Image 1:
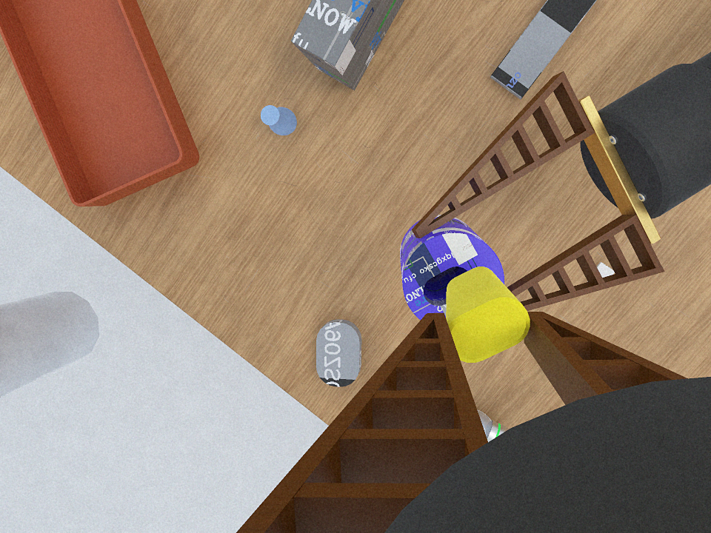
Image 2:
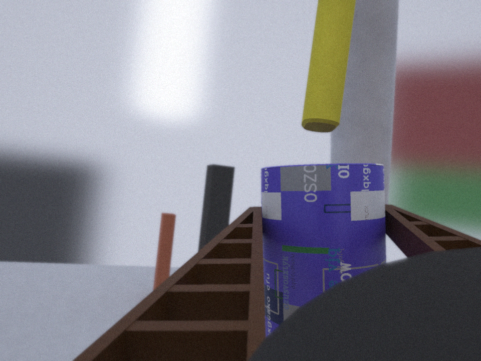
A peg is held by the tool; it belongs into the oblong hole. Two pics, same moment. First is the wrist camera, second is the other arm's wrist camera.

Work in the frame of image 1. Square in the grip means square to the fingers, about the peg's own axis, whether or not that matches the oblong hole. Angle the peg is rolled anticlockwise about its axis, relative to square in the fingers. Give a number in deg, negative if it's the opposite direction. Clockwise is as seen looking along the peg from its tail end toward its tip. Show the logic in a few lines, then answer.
Across its tip, its midline runs from [450, 296] to [491, 275]
Square in the fingers, that would run from [448, 286] to [494, 285]
So it's rolled about 27° anticlockwise
Answer: 27
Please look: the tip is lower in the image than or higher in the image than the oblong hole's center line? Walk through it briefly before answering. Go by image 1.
Tip at [471, 286], oblong hole at [447, 286]
Gap along the axis ≈ 15.2 mm
Pushed straight in, it lands at [466, 278]
Its miss has a component of 8.0 px toward the top of the picture
Scale that way ≈ 2.01 px/mm
Offset = 8.0 / 2.01 = 4.0 mm
Answer: Higher
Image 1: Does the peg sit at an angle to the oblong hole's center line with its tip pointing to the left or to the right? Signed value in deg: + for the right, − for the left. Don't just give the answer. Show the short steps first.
Tip at [471, 286]
50 mm back along its center line: [476, 300]
If it were straight, that would be at [489, 317]
The difference has a component of 13.7 px to the left
At about 2.72 px/mm, that's 13.7 / 2.72 = 5.0 mm
Its tail end leans asin(5.0 / 50) = 6° that way, so its tip points to the right
Answer: 6
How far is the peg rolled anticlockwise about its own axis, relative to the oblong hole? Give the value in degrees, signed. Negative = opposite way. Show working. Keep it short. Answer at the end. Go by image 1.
Across its tip, its midline runs from [450, 296] to [491, 275]
Matched to the oblong hole, that would run from [451, 296] to [491, 275]
So it's rolled about 2° clockwise
Answer: -2
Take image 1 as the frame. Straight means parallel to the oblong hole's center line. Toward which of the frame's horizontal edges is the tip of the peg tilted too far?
Toward the bottom edge
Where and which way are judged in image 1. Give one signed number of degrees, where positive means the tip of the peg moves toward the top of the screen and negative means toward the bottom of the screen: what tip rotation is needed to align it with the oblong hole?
7
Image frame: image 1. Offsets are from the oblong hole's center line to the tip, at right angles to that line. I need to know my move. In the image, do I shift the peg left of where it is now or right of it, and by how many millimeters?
Left of it, 9.1 mm
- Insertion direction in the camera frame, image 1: [0.06, -0.20, 0.98]
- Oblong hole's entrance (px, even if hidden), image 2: [319, 167]
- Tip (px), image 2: [319, 127]
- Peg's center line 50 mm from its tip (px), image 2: [335, 3]
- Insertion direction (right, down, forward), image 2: [0.02, 1.00, -0.01]
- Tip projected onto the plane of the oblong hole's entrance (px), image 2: [320, 166]
